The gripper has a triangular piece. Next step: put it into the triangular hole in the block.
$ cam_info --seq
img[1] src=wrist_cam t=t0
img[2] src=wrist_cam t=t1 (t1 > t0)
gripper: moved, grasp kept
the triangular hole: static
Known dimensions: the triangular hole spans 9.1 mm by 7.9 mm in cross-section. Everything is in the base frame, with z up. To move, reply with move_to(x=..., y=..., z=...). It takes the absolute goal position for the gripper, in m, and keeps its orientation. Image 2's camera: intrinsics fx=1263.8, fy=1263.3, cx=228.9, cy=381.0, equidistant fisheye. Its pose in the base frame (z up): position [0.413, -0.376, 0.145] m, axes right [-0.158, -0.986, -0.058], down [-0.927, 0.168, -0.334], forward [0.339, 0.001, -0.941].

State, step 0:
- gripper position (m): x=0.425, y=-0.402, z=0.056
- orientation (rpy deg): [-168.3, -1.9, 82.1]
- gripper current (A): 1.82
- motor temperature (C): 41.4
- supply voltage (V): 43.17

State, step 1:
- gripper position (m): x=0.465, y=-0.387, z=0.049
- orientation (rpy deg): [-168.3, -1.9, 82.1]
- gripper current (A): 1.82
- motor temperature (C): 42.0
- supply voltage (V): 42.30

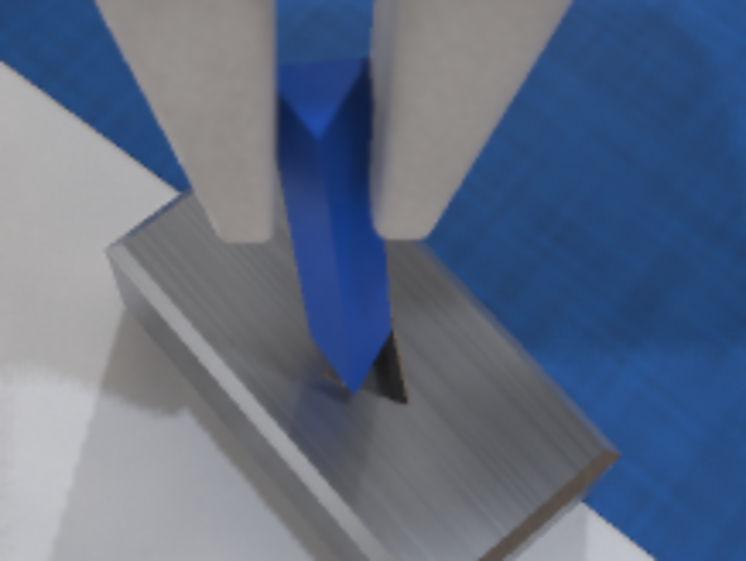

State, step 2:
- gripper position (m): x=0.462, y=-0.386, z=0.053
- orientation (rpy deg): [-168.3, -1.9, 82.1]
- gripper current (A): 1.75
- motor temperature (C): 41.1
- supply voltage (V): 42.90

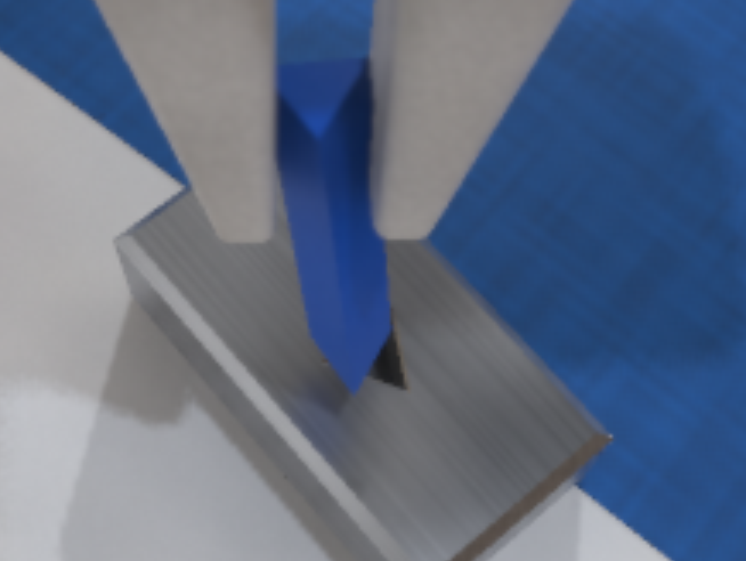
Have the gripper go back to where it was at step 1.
move_to(x=0.465, y=-0.387, z=0.049)
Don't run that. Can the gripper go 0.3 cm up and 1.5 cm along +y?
move_to(x=0.462, y=-0.371, z=0.056)
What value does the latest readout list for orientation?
[-168.3, -1.9, 82.1]
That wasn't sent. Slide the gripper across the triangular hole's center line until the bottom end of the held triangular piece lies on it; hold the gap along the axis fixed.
move_to(x=0.464, y=-0.389, z=0.053)
